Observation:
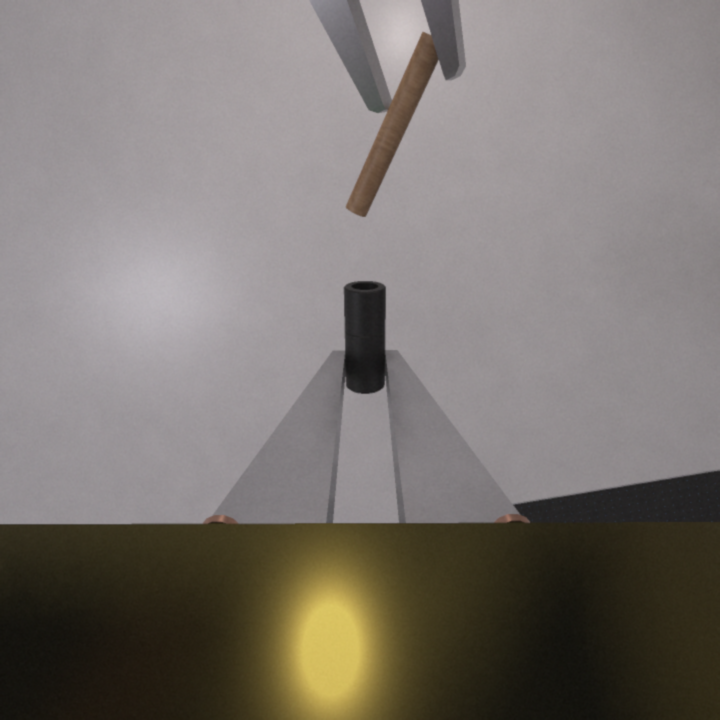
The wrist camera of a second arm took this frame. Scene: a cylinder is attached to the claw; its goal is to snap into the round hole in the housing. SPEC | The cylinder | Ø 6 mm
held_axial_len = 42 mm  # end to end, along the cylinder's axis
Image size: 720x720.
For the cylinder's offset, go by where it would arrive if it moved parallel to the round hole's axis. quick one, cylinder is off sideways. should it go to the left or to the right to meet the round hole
to the right
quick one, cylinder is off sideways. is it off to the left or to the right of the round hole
to the left
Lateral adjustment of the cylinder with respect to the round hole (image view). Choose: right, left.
Right
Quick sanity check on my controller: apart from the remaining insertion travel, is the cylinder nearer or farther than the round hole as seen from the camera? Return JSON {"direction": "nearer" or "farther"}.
{"direction": "nearer"}
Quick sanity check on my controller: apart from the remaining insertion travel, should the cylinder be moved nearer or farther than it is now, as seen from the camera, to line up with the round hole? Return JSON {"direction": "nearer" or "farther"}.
{"direction": "farther"}
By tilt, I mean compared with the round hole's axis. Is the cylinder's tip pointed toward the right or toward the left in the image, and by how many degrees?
Toward the left, 25°
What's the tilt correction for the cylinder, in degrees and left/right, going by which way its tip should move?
25° right
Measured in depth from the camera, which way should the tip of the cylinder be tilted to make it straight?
Toward the camera
